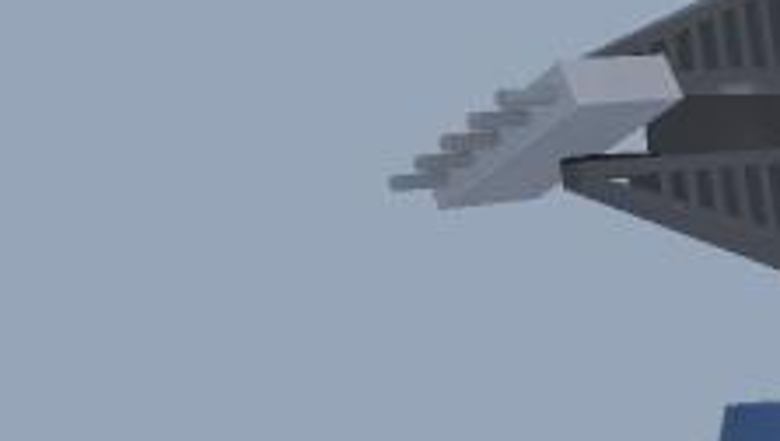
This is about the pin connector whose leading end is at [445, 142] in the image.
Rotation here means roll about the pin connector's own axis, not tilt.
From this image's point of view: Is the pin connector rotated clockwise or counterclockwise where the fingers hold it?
Counterclockwise
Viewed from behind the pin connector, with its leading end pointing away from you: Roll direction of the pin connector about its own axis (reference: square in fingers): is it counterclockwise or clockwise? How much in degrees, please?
18° clockwise
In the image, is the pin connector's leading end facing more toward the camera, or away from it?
Toward
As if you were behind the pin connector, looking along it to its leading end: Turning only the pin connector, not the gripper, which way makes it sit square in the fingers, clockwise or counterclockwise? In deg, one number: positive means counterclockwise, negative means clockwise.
18
